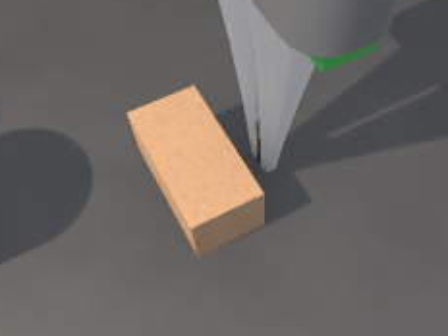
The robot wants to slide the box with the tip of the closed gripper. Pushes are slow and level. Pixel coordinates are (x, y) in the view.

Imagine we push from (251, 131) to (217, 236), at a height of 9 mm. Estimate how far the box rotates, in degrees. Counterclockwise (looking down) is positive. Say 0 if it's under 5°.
-30
